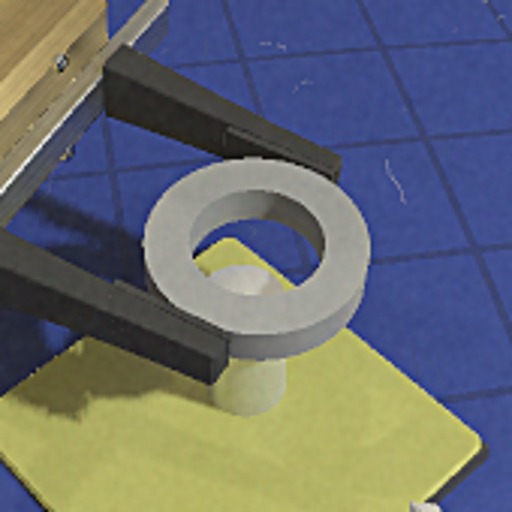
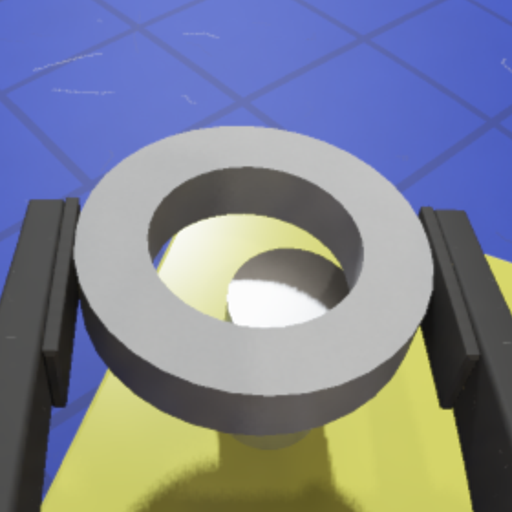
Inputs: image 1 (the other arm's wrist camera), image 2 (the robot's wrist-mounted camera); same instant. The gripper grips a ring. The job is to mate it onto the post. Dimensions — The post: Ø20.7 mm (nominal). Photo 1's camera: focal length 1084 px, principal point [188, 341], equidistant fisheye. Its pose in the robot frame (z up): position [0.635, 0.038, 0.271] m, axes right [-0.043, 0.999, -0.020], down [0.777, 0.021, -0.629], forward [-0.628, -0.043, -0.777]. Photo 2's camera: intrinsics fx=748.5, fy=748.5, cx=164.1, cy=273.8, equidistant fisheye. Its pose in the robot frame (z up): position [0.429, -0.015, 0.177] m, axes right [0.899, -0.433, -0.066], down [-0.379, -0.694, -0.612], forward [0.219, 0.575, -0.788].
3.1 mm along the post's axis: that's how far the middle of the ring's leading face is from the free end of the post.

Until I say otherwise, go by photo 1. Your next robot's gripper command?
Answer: Tilt the ring's rear end 4 deg left and 2 deg away from the camera, pivoting on its leading end. Move the ring 4 mm left and 6 mm towards the camera. Then slide it straight on.
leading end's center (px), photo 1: [255, 269]
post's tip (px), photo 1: [240, 299]
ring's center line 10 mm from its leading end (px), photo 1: [257, 241]
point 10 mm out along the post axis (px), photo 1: [238, 271]
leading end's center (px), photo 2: [249, 286]
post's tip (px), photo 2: [294, 300]
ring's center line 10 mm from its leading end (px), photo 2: [256, 240]
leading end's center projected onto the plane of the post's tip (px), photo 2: [247, 298]
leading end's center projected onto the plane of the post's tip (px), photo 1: [256, 277]
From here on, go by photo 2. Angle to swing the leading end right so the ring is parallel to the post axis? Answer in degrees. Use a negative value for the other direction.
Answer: -1
